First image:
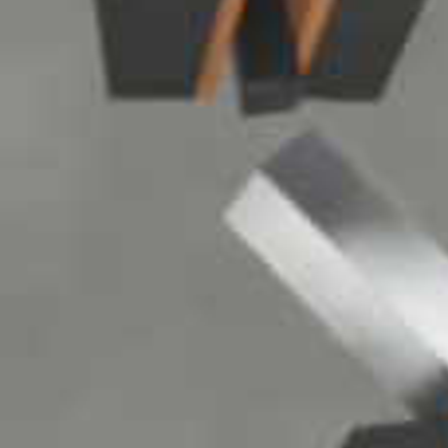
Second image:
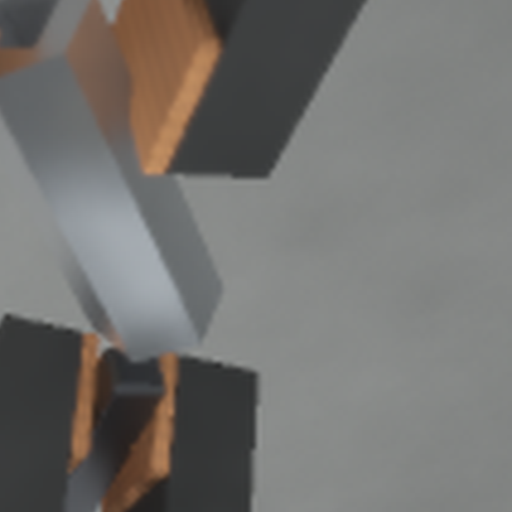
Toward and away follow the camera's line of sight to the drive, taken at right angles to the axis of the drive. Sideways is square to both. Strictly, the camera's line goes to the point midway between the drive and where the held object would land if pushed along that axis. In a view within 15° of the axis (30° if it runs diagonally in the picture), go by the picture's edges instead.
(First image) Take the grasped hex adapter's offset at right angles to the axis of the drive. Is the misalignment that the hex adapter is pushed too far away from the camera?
Yes
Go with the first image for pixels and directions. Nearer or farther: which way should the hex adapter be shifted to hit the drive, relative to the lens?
Nearer
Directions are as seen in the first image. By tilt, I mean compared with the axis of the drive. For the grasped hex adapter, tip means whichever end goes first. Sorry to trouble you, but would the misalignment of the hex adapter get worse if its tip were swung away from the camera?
No
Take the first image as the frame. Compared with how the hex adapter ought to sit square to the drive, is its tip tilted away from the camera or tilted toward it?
Toward it
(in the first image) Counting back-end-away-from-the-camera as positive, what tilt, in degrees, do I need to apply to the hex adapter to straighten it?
-12 degrees
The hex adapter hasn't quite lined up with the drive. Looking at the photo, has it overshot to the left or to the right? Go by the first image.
It has overshot to the left.
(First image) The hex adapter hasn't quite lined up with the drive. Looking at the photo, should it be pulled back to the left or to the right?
It should be pulled back to the right.
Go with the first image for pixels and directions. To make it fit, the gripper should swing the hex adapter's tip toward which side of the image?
Right
